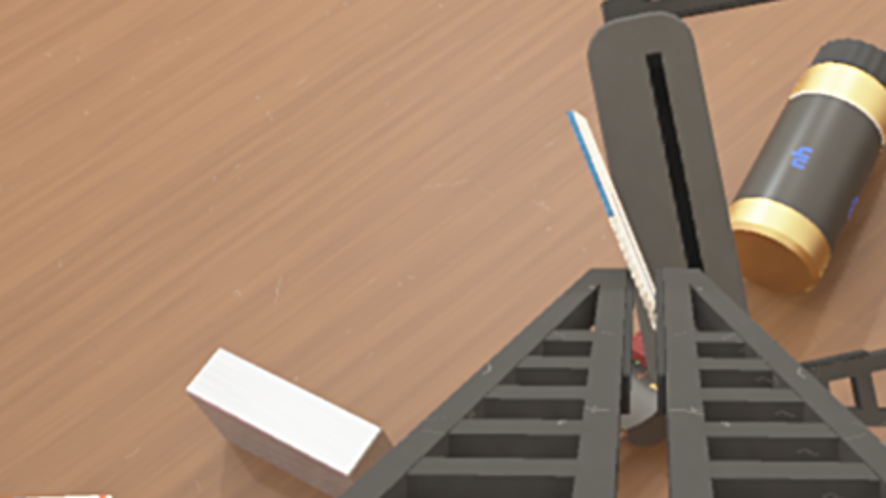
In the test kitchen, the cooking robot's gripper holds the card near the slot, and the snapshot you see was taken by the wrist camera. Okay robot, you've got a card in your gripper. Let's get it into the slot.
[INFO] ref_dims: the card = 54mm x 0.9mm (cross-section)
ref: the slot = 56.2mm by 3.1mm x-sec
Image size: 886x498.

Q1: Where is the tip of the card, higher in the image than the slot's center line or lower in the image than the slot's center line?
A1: lower

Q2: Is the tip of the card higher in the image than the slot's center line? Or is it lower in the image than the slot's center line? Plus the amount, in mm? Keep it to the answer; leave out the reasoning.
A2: lower, 10.6 mm

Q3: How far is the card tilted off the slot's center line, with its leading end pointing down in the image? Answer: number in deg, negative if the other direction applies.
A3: -1.6

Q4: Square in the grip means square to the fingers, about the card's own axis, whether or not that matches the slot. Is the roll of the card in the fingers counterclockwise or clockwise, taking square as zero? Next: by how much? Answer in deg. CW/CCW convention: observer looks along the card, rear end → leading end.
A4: counterclockwise, 22.7°

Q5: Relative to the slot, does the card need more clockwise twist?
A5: Yes.

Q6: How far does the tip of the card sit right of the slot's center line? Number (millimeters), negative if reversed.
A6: -8.8

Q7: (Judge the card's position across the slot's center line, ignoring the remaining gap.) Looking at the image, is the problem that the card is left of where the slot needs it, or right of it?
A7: It's left of it.

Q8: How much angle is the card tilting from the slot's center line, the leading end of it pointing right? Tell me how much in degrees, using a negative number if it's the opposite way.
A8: -3.7

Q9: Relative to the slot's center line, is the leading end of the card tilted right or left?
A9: left
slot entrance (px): [681, 194]
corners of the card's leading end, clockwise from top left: [583, 127], [588, 125], [687, 370], [683, 372]
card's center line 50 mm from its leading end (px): [641, 275]
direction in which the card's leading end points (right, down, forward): [-0.01, 0.01, 1.00]
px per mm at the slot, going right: 5.1

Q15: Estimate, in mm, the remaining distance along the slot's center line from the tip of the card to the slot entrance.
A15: Hard to tell from nearly end-on: roughly 0 to 7 mm. A side view would settle it.
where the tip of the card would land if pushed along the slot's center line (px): [636, 248]
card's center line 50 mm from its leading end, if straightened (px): [621, 266]
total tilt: 4.0°
